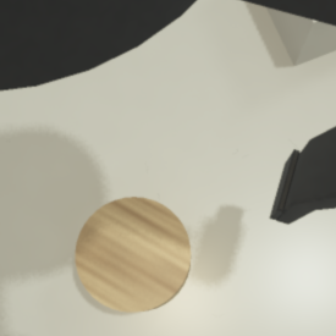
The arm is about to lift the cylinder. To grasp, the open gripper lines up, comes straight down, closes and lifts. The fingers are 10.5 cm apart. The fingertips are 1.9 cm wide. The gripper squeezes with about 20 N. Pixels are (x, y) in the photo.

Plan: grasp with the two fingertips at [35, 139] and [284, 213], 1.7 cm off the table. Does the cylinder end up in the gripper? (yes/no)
no
